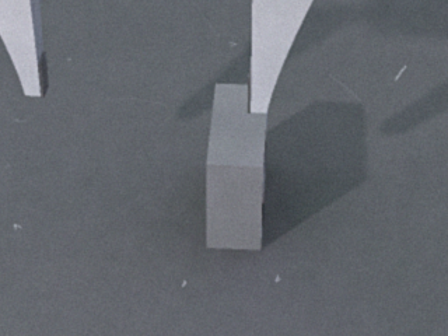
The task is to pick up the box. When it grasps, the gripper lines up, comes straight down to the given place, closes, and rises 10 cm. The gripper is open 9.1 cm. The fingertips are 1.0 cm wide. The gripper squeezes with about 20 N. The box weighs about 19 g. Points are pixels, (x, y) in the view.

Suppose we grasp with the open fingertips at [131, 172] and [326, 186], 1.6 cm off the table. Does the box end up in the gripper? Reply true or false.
true
